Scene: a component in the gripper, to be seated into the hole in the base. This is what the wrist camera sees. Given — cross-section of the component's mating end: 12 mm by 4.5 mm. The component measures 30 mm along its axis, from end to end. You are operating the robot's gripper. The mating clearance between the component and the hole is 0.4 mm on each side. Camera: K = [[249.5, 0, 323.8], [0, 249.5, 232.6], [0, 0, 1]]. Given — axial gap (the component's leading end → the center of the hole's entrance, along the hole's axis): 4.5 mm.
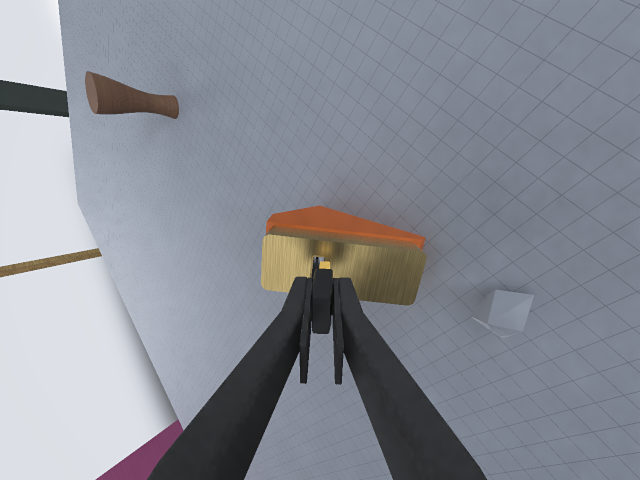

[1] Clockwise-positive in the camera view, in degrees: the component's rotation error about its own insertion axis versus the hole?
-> -5°
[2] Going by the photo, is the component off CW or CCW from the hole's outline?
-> It's off 5° CCW.
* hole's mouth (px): (317, 269)
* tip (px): (324, 273)
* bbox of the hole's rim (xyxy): [310, 256, 324, 281]
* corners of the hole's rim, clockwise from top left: (313, 256), (324, 257), (321, 281), (310, 280)
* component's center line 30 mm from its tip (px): (321, 315)
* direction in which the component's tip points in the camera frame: [0.04, -0.33, 0.94]
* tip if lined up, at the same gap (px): (317, 273)
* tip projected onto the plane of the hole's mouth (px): (324, 268)
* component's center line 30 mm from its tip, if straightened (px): (323, 316)
